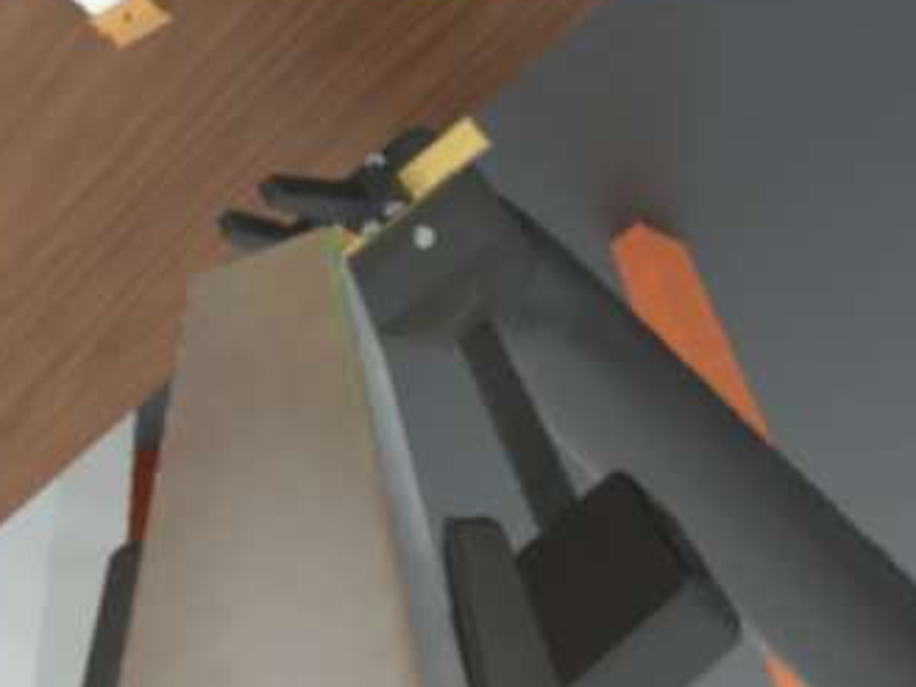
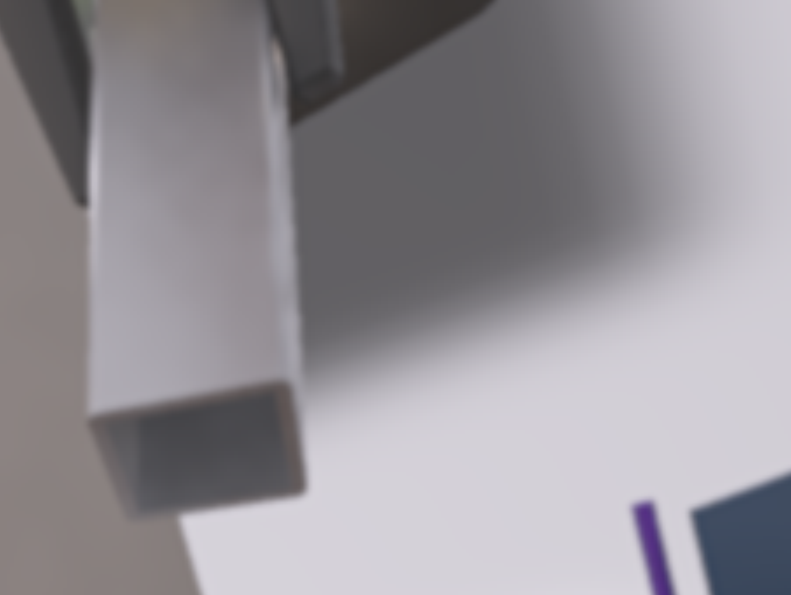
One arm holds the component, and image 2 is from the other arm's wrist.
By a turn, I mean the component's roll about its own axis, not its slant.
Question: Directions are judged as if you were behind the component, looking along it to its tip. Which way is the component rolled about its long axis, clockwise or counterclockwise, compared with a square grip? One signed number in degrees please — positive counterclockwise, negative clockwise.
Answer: 18

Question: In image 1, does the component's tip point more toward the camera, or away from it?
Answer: away
